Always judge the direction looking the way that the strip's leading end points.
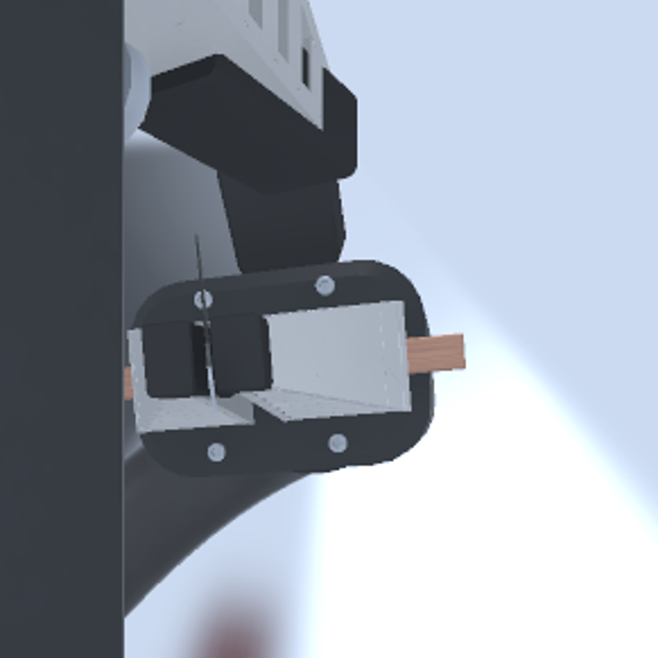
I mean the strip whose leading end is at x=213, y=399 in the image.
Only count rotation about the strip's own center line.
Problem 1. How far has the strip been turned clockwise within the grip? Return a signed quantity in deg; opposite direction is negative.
-14.0
